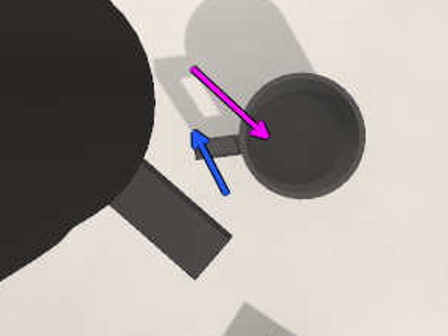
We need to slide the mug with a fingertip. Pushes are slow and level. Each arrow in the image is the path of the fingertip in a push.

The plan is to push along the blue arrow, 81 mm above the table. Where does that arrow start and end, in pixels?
From [226, 192] to [194, 133]

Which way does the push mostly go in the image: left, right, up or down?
up

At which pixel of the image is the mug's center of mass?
[288, 139]

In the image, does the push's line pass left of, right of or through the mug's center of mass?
Left of it

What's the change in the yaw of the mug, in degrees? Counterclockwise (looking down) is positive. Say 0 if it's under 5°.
-22
